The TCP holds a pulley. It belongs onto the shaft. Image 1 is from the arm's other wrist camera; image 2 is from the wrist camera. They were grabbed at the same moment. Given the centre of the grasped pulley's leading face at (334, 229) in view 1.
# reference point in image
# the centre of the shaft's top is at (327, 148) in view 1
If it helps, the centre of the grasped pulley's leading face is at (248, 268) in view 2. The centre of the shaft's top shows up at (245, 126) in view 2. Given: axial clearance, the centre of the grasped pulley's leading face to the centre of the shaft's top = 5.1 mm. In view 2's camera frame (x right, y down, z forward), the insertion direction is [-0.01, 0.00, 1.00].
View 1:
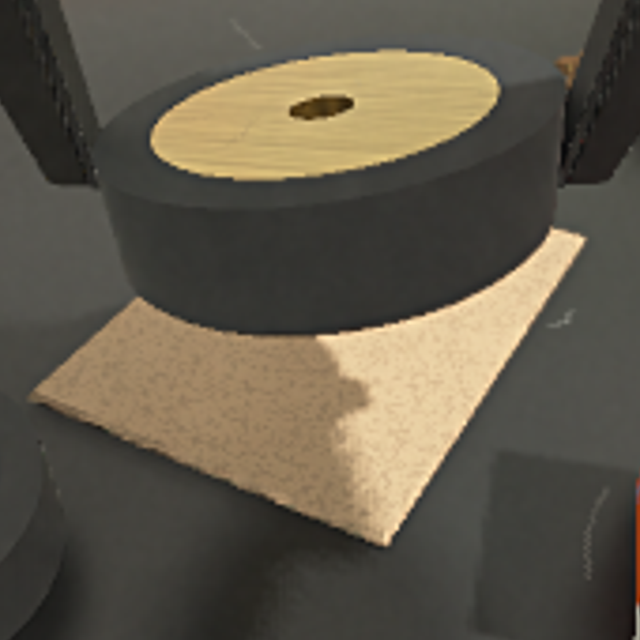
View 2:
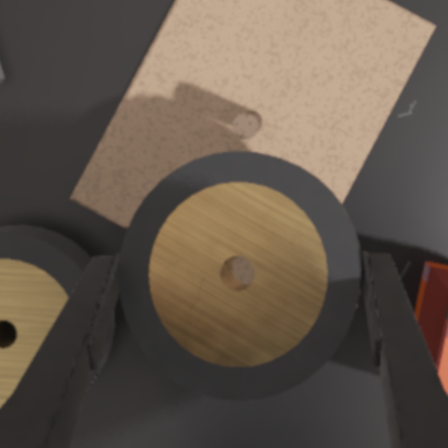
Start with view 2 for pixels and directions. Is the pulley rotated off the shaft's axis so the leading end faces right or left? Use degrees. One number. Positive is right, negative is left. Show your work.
Leading end at (248, 268)
10 mm back along its center line: (238, 272)
If it were straight, that would be at (245, 279)
The difference has a component of 7.0 px left
At about 5.61 px/mm, that's 7.0 / 5.61 = 1.2 mm
Its back end leans asin(1.2 / 10) = 7° that way, so its leading end points right
Answer: 7
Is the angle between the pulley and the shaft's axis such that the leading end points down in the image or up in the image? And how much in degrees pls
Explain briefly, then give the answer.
Leading end at (248, 268)
10 mm back along its center line: (238, 272)
If it were straight, that would be at (245, 279)
The difference has a component of 7.0 px up in the image
At about 5.61 px/mm, that's 7.0 / 5.61 = 1.2 mm
Its back end leans asin(1.2 / 10) = 7° that way, so its leading end points down in the image
Answer: Down, 7°
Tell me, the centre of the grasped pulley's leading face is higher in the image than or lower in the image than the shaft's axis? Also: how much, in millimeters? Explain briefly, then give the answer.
Leading end at (248, 268), shaft at (245, 126)
Gap along the axis ≈ 5.1 mm
Pushed straight on, it lands at (249, 262)
Its miss has a component of 136.2 px down in the image
Scale that way ≈ 5.09 px/mm
Offset = 136.2 / 5.09 = 26.8 mm
Answer: Lower, 26.8 mm
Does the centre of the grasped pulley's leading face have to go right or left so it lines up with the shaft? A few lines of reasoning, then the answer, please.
Leading end at (248, 268), shaft at (245, 126)
Gap along the axis ≈ 5.1 mm
Pushed straight on, it lands at (249, 262)
Its miss has a component of 3.9 px right
Scale that way ≈ 5.09 px/mm
Offset = 3.9 / 5.09 = 0.8 mm
Answer: Left
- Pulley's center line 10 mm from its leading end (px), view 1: (322, 122)
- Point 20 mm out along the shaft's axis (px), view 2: (239, 131)
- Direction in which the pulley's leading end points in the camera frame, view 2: [0.11, 0.13, 0.99]
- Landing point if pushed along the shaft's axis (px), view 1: (333, 273)
